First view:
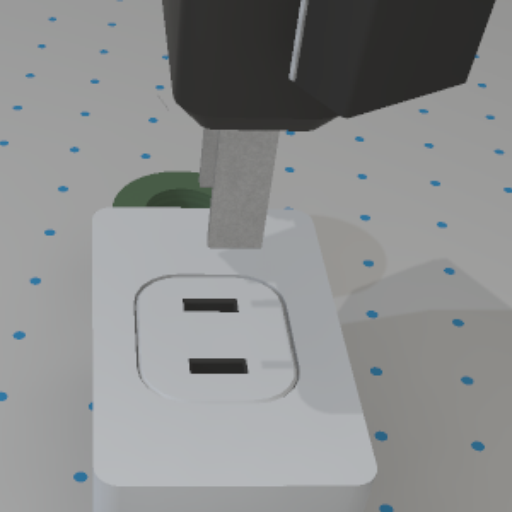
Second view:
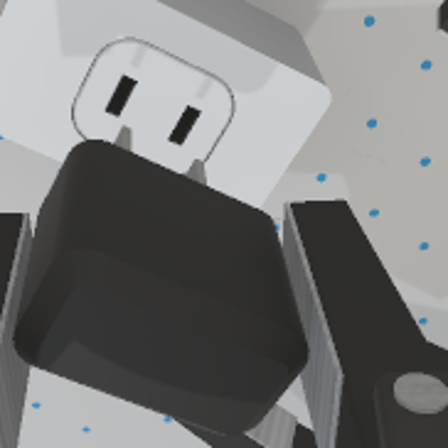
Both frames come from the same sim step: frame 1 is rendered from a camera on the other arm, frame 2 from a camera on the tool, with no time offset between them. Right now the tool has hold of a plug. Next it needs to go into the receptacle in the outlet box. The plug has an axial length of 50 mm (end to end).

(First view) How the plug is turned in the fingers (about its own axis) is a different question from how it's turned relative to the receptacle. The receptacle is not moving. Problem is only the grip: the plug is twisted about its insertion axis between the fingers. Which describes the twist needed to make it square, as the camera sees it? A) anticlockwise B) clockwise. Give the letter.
A
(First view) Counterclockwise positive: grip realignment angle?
+29°
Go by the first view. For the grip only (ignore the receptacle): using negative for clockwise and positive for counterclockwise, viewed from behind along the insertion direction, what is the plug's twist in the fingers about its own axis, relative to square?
-29°
